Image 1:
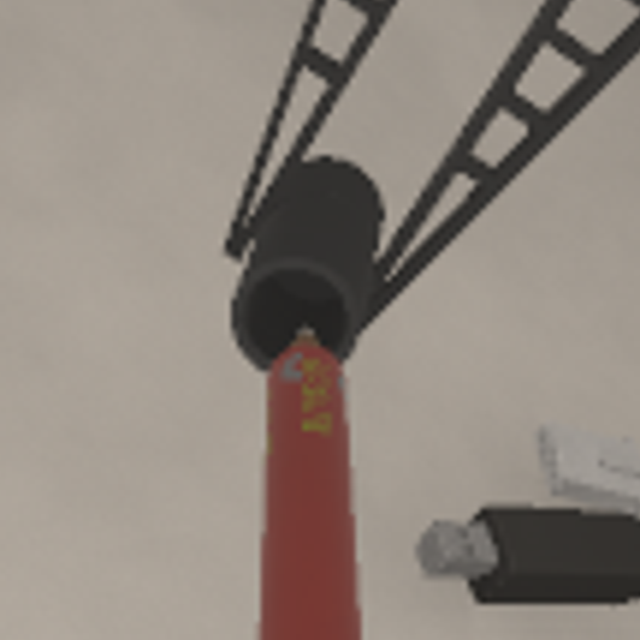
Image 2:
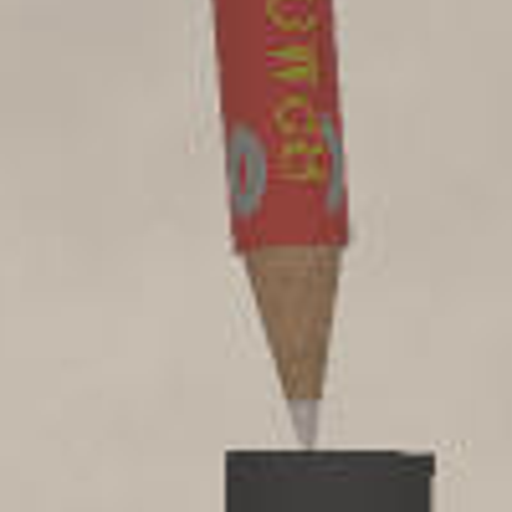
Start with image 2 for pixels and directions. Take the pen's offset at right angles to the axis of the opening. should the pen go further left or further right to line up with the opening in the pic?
further right

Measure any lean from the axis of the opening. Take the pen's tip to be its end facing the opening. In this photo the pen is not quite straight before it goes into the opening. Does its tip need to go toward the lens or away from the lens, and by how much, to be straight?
Toward the lens, 6°

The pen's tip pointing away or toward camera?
away

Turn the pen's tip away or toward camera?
toward

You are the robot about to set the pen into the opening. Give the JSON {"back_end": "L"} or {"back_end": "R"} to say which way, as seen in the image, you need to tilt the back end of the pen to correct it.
{"back_end": "R"}
